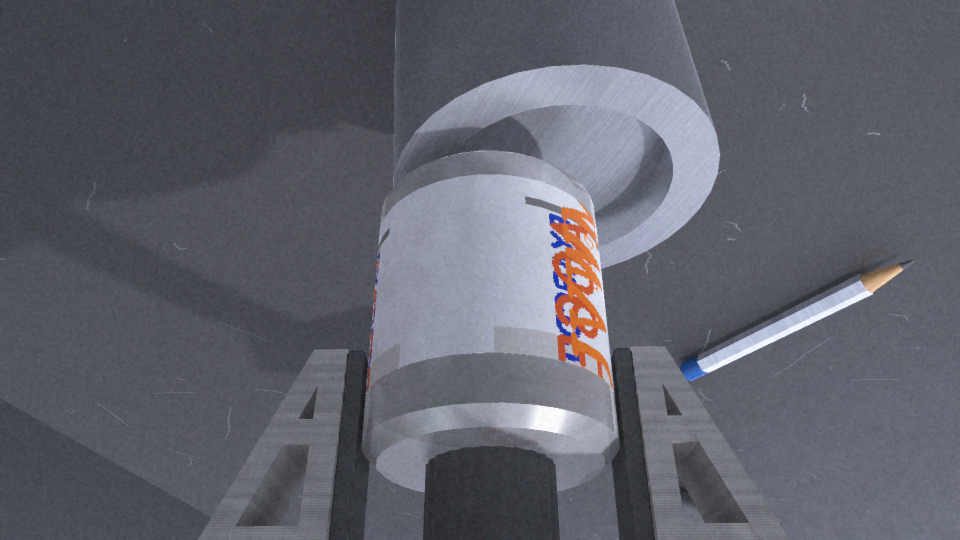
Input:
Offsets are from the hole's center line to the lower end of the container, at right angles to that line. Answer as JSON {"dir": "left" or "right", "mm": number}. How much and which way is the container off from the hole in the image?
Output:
{"dir": "left", "mm": 10.8}
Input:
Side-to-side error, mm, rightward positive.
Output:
-10.8 mm
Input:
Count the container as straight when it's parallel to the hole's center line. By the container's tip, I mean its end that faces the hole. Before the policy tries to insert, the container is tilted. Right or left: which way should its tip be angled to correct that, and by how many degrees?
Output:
Left, 3.0 degrees
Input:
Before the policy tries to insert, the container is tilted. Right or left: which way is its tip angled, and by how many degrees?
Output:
Right, 3.0 degrees
